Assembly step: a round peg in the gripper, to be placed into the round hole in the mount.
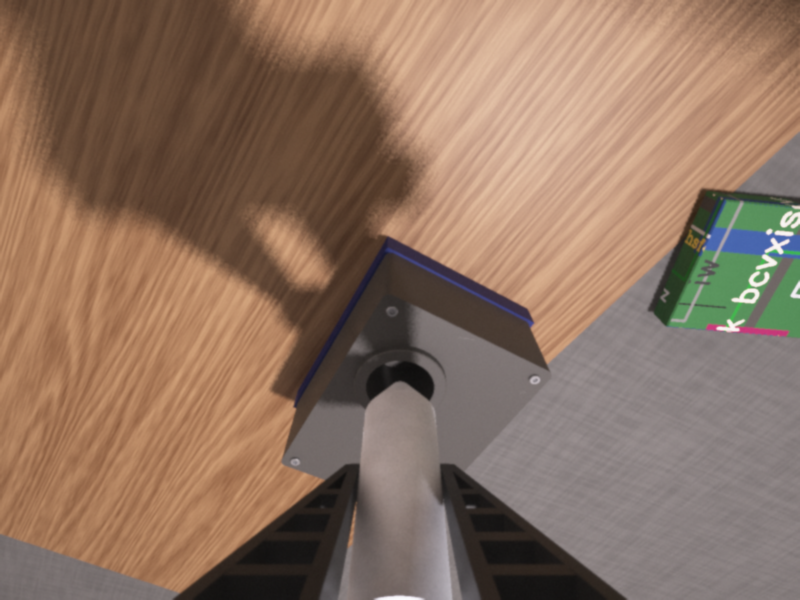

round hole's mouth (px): (400, 388)
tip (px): (400, 388)
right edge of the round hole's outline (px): (434, 388)
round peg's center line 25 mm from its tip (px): (400, 438)
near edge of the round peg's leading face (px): (400, 381)
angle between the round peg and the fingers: 30°
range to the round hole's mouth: 17.5 cm
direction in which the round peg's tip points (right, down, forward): [0.00, -0.49, 0.87]
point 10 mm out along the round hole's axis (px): (400, 406)
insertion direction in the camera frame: [0.00, -0.50, 0.87]
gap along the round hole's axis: 0.2 mm
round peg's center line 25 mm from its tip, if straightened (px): (400, 438)
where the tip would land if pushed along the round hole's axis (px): (400, 388)
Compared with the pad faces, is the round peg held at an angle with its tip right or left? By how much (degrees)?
0°
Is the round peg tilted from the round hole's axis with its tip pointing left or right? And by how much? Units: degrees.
0°
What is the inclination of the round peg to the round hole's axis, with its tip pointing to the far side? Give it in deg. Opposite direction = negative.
0
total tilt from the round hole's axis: 0°
